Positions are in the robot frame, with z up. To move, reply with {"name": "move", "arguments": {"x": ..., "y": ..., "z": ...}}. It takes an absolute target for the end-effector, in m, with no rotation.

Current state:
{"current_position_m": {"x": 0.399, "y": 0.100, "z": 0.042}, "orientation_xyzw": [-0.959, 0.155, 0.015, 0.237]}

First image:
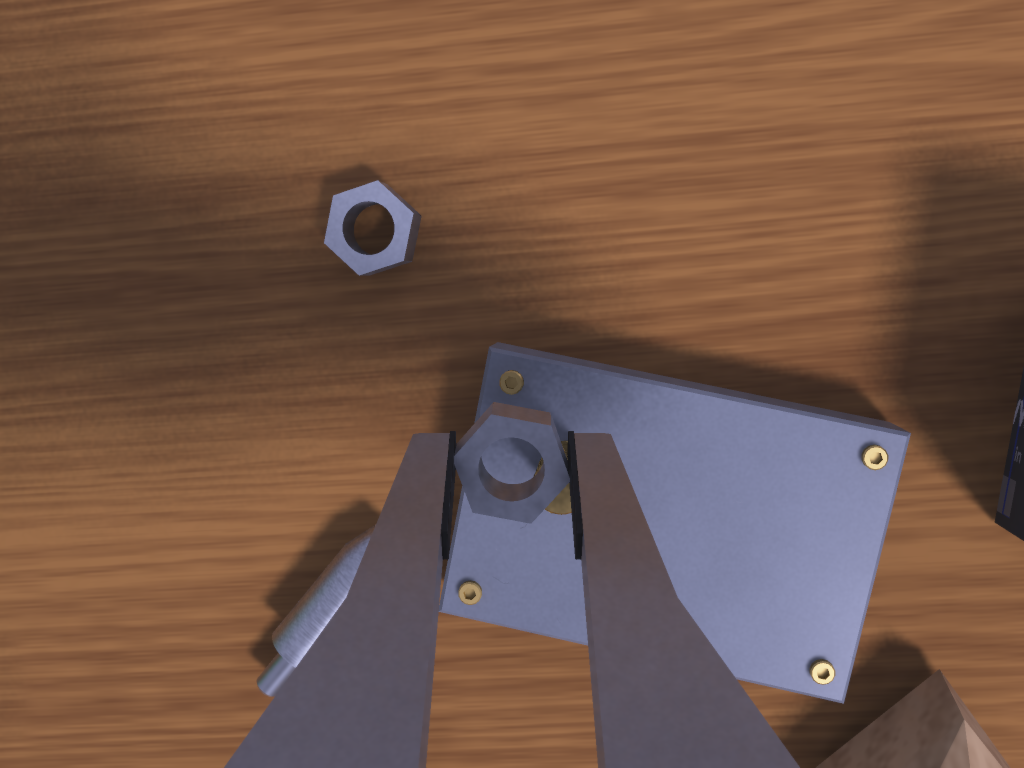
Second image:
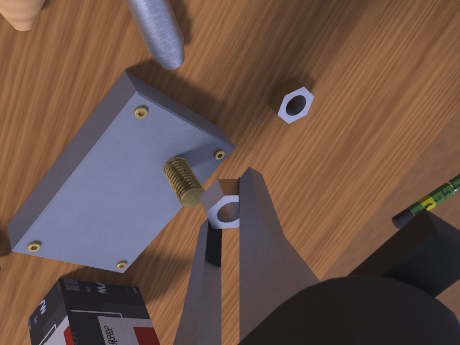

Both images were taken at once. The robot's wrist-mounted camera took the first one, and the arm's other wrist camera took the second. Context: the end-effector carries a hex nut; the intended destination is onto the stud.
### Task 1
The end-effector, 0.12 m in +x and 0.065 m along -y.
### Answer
{"name": "move", "arguments": {"x": 0.519, "y": 0.035, "z": 0.042}}
